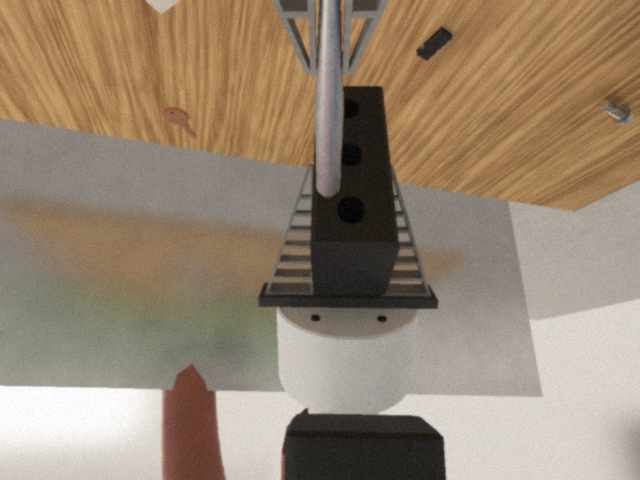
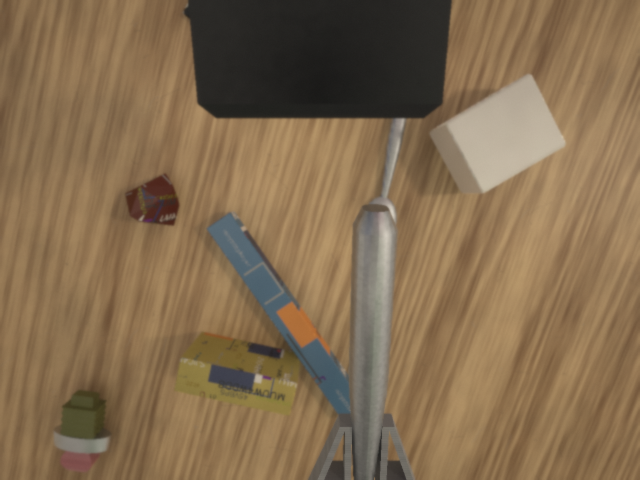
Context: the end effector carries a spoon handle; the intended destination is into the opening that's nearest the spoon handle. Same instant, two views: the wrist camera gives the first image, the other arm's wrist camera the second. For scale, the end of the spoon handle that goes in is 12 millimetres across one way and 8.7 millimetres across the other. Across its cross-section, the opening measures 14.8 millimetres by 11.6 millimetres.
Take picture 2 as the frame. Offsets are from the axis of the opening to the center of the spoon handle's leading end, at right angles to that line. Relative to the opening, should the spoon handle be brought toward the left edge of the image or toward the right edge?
It should be brought toward the left edge.
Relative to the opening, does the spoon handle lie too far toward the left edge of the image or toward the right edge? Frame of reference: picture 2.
It lies too far toward the right edge.
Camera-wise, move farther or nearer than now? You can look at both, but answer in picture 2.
Farther
